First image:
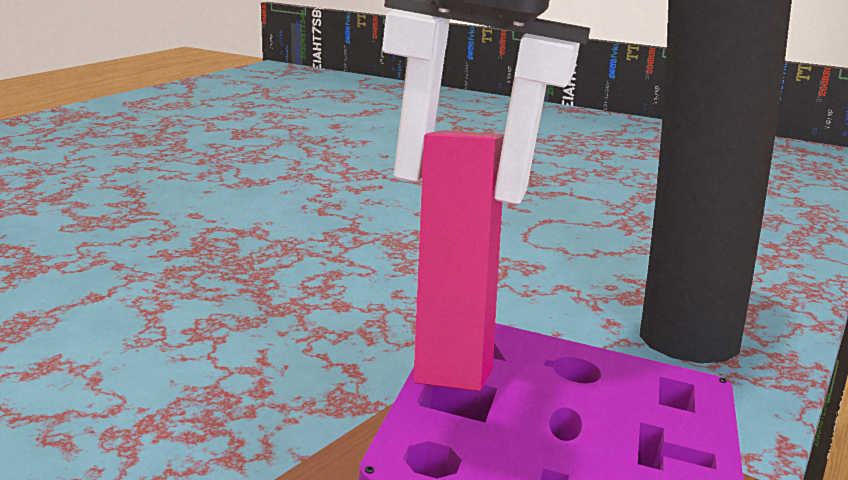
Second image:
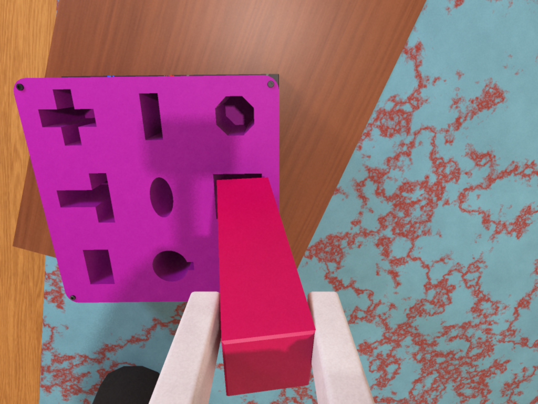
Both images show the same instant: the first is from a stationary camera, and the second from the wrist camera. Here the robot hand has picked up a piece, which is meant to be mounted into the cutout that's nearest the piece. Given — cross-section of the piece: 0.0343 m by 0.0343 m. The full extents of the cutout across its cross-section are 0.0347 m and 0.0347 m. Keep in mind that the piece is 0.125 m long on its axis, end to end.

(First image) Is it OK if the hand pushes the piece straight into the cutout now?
No. Swing the piece's rear end 6.3° to the right and 12.2° toward the viewer, pivoting on its tip. Shift the piece 4.4 mm to the right and 1.0 mm away from the viewer. Then guide it straight in.
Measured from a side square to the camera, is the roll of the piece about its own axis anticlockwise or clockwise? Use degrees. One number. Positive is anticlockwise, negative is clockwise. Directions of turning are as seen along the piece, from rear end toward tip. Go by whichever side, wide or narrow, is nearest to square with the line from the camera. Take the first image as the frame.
-11.4
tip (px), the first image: (453, 377)
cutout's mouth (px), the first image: (459, 396)
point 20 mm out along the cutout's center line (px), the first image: (465, 363)
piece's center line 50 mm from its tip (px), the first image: (458, 282)
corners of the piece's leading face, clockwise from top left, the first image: (430, 364), (490, 371), (479, 391), (415, 383)
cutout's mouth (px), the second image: (238, 196)
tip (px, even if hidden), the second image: (243, 200)
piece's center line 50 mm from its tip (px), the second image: (250, 244)
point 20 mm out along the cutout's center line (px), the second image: (236, 206)
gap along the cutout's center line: 11.5 mm
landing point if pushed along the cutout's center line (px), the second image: (244, 194)
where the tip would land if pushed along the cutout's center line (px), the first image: (450, 396)
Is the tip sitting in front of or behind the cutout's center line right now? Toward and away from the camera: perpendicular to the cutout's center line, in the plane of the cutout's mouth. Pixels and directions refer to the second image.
in front
